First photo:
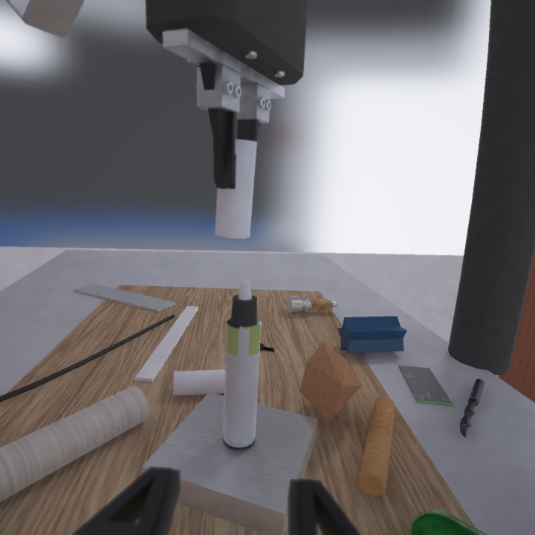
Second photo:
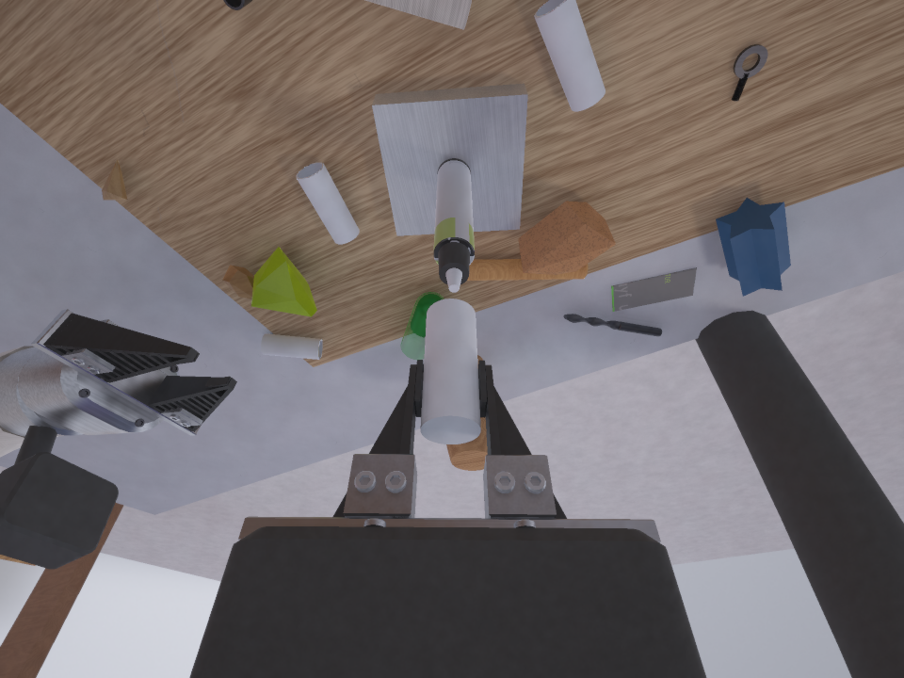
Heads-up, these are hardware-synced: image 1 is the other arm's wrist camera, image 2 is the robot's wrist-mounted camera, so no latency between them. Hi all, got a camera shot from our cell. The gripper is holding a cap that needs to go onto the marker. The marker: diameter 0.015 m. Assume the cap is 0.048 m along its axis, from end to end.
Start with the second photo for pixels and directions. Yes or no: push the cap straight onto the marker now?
No. Move the cap 1.2 mm right and 8.5 mm to the far side. Then push it straight on.
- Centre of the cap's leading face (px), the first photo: [232, 235]
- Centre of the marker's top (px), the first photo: [245, 281]
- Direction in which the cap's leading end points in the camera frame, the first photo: [-0.08, 0.96, 0.26]
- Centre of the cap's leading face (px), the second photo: [451, 315]
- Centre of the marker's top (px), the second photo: [454, 288]
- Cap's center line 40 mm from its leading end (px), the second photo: [450, 407]
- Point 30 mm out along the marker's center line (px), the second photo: [454, 340]
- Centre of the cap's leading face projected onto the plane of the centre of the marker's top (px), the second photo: [451, 273]
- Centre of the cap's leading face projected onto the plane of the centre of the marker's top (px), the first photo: [230, 279]

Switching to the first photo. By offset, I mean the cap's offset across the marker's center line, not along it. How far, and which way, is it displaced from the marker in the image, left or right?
8.1 mm left

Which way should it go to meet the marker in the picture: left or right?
Right
